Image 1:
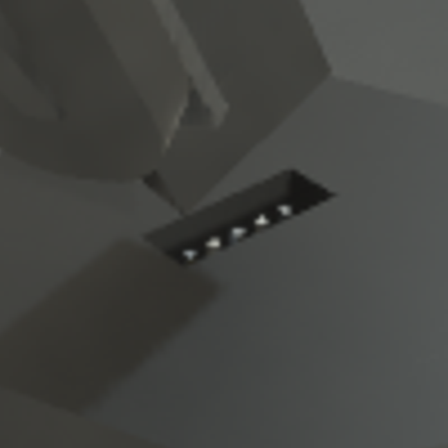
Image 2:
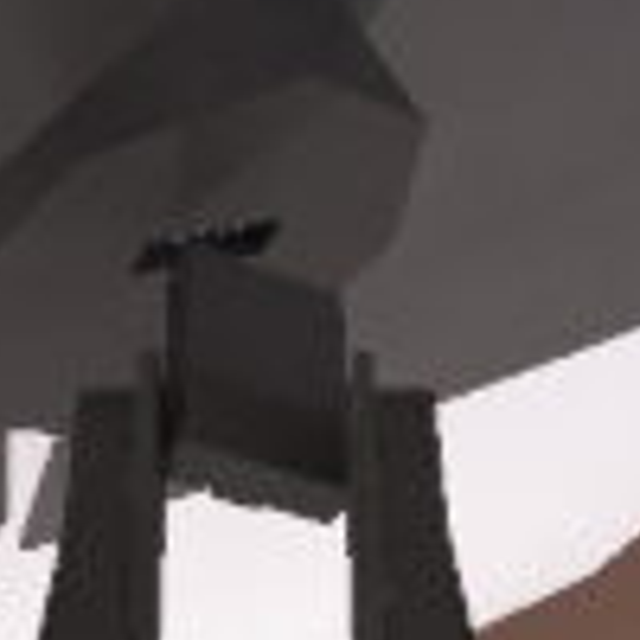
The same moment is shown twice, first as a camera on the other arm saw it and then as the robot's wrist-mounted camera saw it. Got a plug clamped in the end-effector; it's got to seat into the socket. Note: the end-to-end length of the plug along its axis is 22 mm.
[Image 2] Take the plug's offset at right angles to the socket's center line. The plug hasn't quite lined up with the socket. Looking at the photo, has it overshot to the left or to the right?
It has overshot to the right.

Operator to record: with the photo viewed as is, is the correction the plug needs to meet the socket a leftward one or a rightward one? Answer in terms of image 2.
Leftward

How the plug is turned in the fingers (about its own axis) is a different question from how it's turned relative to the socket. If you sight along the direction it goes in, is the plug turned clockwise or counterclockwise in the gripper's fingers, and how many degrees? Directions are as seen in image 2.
Clockwise, 28 degrees

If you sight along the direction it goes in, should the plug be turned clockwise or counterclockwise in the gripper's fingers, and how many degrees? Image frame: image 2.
Counterclockwise, 28 degrees

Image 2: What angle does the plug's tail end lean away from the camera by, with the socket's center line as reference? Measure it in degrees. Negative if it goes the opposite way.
-21

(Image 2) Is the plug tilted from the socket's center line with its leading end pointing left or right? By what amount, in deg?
23° right

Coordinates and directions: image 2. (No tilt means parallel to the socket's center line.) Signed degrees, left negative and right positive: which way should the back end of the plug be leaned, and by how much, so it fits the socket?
+23°

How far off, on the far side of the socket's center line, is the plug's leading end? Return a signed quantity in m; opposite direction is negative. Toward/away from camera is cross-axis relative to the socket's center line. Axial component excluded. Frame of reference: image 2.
-0.0008
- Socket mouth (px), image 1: (239, 216)
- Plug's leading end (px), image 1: (238, 132)
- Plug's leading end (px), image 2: (256, 283)
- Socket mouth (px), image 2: (207, 246)
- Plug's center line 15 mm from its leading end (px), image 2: (256, 414)
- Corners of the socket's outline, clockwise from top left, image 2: (149, 239), (284, 218), (261, 253), (127, 276)
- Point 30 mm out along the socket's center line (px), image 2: (365, 512)
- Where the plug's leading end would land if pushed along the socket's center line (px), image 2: (225, 231)
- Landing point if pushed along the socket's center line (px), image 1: (232, 200)

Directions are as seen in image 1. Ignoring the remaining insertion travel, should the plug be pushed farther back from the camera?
No.

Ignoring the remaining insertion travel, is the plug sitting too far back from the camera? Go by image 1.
Yes.
